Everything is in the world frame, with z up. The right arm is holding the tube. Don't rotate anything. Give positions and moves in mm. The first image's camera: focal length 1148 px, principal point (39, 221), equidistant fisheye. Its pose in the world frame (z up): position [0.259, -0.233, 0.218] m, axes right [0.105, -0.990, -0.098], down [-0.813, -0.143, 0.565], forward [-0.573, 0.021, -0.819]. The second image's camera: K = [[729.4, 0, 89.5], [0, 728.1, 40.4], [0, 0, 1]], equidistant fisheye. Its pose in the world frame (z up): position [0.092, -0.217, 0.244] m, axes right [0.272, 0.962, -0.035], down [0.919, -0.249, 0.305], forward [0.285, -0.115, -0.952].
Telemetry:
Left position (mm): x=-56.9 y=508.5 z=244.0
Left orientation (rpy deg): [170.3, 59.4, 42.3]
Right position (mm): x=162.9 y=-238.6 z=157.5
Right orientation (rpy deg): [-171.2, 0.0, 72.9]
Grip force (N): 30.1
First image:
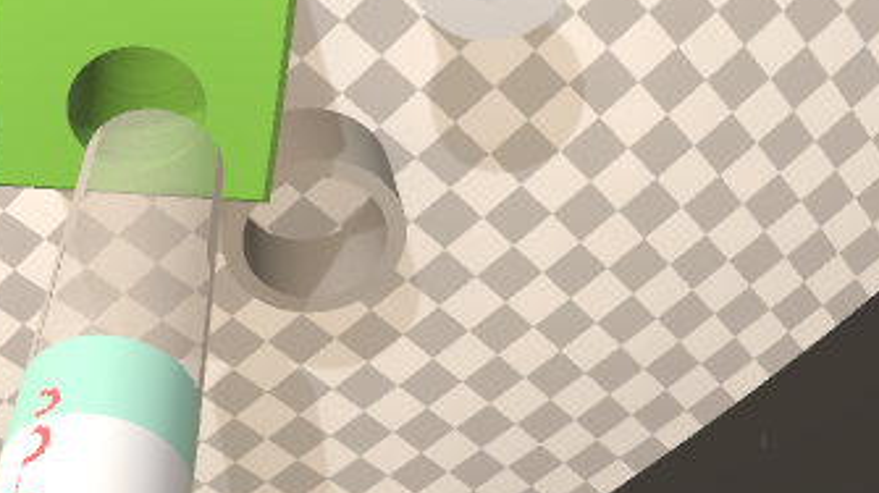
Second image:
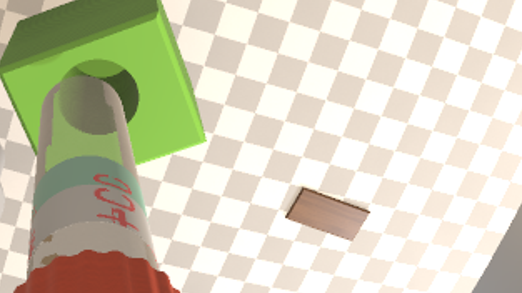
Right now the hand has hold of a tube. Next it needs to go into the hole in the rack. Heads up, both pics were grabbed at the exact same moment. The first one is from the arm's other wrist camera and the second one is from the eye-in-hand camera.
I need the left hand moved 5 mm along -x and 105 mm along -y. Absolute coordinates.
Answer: x=-61.9 y=403.5 z=244.0

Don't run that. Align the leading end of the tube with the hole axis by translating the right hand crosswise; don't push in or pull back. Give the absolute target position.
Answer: x=165.0 y=-235.1 z=157.5
